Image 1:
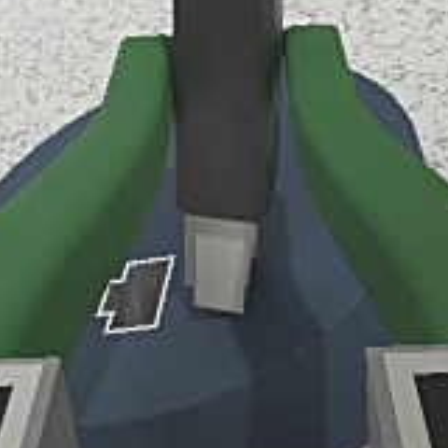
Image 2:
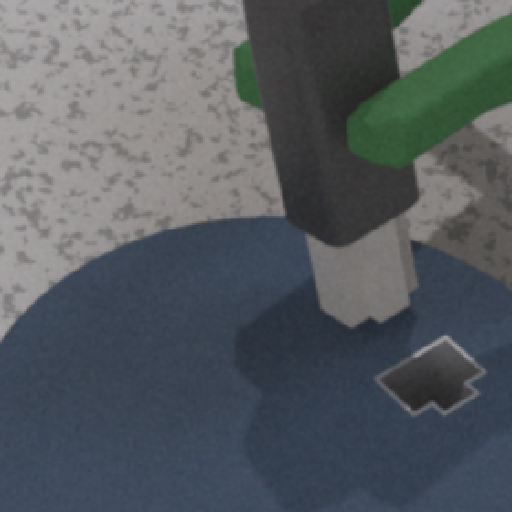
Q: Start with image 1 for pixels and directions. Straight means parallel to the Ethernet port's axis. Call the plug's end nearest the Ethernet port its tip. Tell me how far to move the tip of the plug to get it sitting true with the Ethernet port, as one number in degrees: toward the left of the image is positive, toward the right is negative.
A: -18.0°

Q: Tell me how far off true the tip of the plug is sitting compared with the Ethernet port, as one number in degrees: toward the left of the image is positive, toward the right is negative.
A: 18.0°

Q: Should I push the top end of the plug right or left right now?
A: Left

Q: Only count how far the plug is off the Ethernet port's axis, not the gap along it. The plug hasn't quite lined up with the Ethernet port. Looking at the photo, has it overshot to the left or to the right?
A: It has overshot to the right.

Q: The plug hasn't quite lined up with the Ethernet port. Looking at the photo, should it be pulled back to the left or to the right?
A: It should be pulled back to the left.

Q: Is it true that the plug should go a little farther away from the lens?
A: Yes

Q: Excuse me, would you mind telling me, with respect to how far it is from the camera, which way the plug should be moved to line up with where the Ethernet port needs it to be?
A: Farther from the camera
